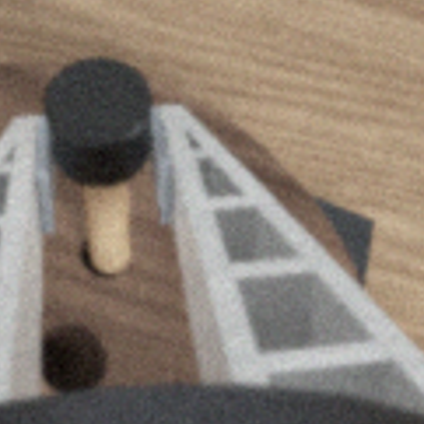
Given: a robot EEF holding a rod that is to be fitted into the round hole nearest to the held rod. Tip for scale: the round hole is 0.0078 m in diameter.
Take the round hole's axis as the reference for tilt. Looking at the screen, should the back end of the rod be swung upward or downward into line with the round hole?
downward

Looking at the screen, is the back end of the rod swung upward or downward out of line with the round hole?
upward

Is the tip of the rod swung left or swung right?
It's swung right.
